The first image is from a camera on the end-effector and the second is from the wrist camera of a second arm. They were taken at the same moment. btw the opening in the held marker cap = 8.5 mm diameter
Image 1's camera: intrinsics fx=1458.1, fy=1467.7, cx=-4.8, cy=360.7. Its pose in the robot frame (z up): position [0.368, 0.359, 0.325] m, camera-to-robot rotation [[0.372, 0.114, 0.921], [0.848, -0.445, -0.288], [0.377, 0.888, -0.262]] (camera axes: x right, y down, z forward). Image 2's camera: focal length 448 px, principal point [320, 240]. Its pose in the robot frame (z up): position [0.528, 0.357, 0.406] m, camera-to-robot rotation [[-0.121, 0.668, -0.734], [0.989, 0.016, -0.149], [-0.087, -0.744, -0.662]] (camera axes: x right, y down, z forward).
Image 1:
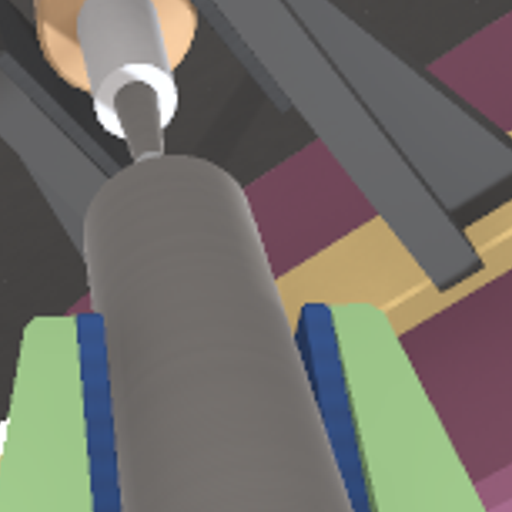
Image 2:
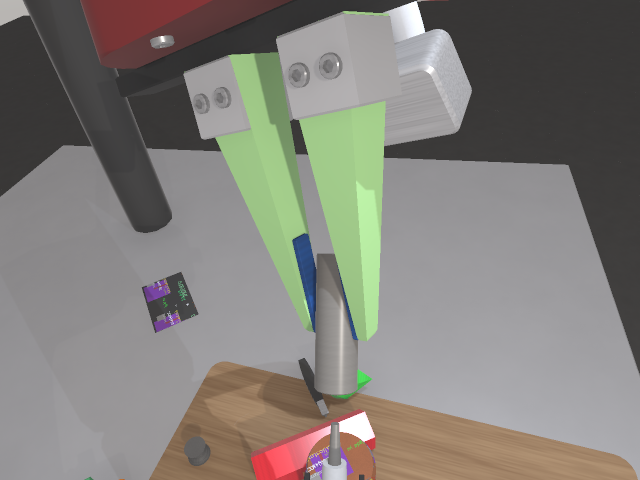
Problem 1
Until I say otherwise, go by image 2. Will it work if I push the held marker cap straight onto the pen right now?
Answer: Yes. It's lined up and straight, so slide it straight on.
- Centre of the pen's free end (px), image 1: [150, 164]
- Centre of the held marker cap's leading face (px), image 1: [166, 228]
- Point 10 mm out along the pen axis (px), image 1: [167, 232]
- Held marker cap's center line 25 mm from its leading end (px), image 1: [221, 458]
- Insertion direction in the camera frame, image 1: [-0.03, -0.58, 0.82]
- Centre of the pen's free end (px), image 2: [335, 423]
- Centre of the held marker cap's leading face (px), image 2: [335, 388]
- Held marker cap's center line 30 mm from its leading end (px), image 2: [337, 277]
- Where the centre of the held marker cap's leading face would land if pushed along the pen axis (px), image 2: [335, 423]
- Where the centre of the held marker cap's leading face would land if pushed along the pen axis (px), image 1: [150, 164]

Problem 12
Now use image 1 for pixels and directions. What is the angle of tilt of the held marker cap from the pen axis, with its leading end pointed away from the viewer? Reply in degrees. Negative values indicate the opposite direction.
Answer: 0
